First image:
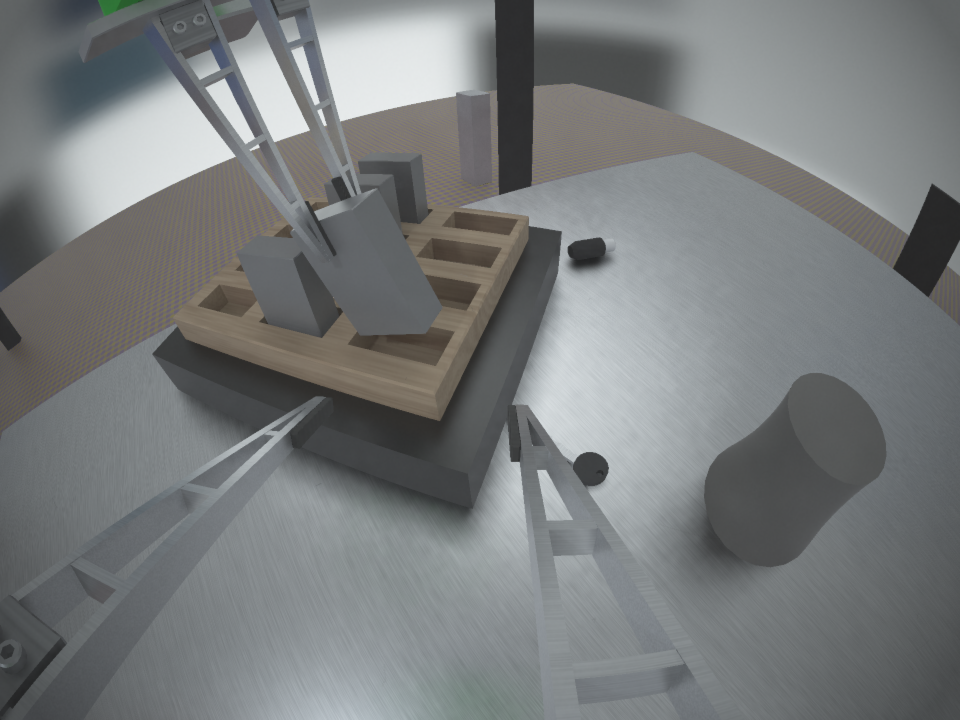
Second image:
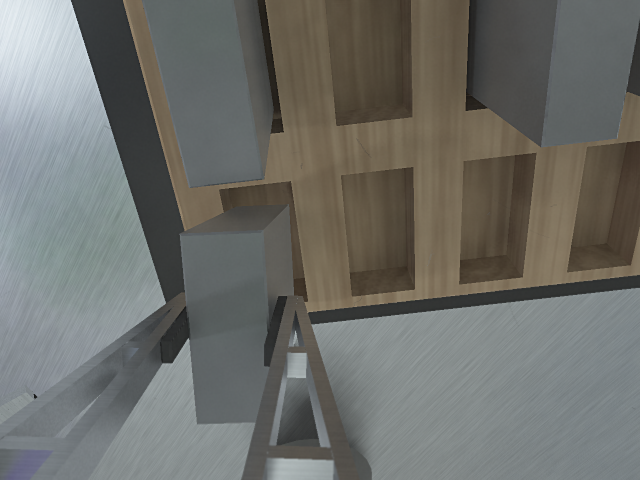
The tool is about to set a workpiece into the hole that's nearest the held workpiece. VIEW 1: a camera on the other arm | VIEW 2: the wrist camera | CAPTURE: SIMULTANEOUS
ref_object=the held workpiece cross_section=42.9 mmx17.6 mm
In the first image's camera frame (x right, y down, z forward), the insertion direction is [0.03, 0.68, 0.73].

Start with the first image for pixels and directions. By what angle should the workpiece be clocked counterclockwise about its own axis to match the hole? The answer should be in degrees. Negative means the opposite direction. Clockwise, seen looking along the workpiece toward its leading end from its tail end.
4
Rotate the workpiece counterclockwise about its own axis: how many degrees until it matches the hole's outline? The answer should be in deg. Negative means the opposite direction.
4
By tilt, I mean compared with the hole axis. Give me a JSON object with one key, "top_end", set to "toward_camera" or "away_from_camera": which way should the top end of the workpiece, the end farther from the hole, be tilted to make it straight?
{"top_end": "toward_camera"}
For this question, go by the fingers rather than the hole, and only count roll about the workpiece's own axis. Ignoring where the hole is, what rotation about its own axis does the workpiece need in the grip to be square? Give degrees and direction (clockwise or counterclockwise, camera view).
4° clockwise
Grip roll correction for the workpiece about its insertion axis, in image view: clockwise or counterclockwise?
clockwise
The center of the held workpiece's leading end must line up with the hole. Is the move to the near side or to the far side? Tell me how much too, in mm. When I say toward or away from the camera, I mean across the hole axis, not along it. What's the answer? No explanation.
far side, 0.6 mm
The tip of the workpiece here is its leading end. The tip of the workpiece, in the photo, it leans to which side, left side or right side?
right
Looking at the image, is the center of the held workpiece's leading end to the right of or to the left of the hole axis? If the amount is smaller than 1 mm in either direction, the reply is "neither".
right
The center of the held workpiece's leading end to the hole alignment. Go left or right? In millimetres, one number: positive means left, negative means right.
1.5
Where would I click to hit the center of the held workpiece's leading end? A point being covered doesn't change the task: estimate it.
(399, 322)
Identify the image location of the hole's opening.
(400, 337)
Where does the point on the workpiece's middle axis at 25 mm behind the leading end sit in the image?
(374, 282)
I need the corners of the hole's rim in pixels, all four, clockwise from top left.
(370, 314), (454, 331), (435, 366), (347, 344)
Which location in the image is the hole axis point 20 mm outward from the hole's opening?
(393, 307)
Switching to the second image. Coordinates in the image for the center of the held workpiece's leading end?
(266, 268)
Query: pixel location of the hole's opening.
(266, 249)
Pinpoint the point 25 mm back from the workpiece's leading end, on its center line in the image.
(255, 286)
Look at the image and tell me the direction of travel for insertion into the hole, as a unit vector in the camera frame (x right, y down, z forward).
[-0.05, -0.48, 0.87]
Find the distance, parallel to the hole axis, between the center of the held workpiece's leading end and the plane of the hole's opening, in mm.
10.3 mm
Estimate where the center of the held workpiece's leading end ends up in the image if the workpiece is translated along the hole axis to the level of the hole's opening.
(268, 252)
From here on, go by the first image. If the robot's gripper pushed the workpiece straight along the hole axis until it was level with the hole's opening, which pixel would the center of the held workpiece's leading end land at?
(403, 338)
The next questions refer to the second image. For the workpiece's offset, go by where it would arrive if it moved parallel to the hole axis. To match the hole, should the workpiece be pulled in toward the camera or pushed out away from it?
Pulled in
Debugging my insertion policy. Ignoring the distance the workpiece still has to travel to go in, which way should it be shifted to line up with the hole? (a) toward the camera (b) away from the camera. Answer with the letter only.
a
